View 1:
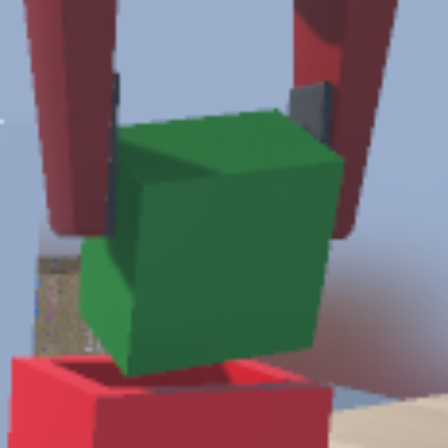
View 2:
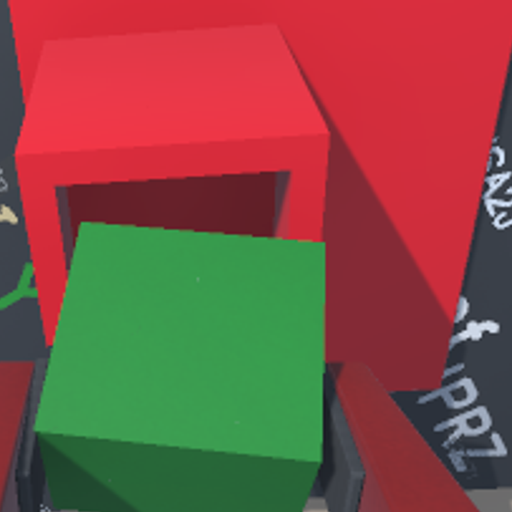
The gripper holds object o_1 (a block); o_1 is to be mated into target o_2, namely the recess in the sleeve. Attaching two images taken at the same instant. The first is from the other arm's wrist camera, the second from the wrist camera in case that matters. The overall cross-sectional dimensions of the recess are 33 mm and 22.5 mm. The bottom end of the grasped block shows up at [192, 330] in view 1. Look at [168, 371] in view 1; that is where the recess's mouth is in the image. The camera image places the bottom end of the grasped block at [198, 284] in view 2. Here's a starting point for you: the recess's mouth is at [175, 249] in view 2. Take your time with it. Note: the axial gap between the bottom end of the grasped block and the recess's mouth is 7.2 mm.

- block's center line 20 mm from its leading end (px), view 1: [205, 217]
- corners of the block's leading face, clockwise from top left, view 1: [78, 312], [252, 287], [312, 348], [126, 378]
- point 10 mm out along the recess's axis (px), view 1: [173, 311]
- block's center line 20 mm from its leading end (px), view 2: [183, 404]
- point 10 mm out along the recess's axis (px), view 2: [178, 285]
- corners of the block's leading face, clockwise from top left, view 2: [81, 221], [325, 242], [300, 339], [91, 319]
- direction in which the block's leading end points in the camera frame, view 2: [0.13, -0.85, 0.52]
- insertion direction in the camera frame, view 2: [-0.01, -0.63, 0.77]
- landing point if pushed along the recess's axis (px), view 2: [195, 258]
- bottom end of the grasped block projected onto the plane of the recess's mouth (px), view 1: [189, 373]
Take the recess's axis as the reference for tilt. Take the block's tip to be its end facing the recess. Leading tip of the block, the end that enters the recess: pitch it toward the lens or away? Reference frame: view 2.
Away
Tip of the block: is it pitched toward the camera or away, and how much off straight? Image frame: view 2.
Toward, 18°
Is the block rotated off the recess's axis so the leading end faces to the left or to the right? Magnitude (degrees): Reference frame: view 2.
10° right
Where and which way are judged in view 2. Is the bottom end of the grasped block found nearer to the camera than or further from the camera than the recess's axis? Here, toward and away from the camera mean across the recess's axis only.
further
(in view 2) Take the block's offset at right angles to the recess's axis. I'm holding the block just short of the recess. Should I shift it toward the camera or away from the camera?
I should shift it toward the camera.
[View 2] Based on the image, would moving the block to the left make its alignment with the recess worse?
No
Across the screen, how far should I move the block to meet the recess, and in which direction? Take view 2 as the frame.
3 mm to the left
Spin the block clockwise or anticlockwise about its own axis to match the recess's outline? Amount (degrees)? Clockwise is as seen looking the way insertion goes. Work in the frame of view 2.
4° anticlockwise
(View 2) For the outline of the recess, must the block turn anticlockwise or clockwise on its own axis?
anticlockwise
